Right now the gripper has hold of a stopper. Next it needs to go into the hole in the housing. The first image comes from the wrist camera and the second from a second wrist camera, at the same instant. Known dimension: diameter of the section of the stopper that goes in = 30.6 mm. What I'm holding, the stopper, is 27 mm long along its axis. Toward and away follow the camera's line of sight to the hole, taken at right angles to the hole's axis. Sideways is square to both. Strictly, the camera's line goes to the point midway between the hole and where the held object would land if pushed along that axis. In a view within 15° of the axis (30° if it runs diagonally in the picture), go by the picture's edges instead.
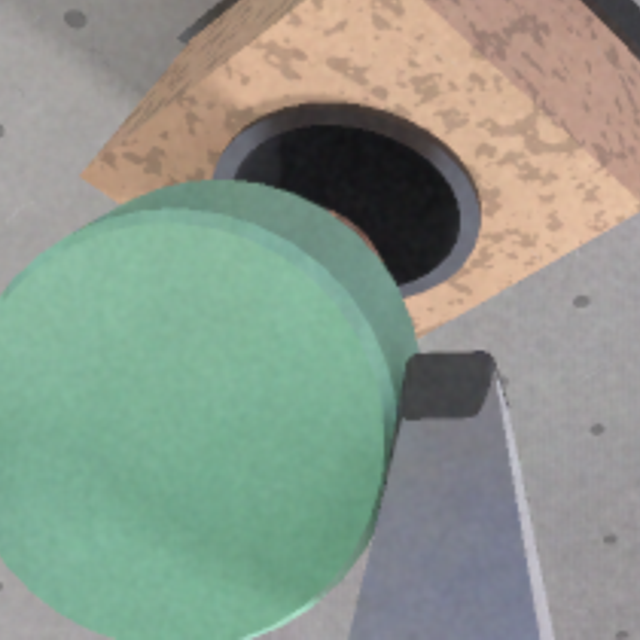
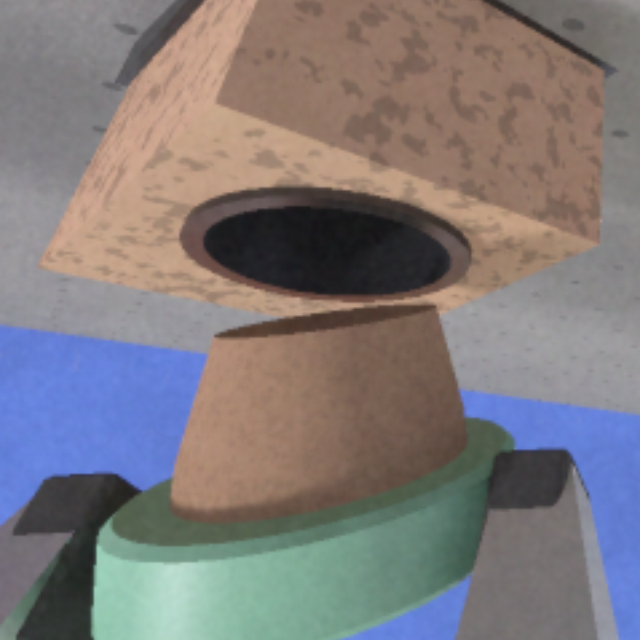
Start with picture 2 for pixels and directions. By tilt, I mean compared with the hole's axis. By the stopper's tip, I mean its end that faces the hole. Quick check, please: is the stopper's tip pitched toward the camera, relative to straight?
Yes
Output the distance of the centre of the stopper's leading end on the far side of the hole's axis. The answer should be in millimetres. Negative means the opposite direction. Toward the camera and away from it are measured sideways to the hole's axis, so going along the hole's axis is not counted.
-6
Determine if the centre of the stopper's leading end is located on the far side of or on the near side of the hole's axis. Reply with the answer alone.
near side
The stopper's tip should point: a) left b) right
b
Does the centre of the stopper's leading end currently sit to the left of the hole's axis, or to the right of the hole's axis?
right
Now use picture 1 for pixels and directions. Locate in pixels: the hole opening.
[347, 212]
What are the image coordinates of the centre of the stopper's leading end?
[295, 298]
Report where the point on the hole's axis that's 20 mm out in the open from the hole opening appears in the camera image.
[291, 348]
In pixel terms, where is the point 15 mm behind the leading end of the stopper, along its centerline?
[235, 365]
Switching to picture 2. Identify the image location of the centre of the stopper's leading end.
[331, 319]
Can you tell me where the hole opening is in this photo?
[333, 256]
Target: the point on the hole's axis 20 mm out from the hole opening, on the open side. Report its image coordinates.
[293, 415]
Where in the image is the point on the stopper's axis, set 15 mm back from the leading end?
[330, 449]
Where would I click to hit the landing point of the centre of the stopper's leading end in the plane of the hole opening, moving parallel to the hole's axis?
[350, 242]
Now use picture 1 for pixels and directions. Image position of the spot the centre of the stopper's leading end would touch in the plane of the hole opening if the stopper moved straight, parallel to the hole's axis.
[322, 234]
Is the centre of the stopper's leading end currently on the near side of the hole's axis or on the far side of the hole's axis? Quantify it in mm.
6 mm to the far side
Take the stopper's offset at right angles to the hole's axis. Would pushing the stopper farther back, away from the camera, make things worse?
Yes
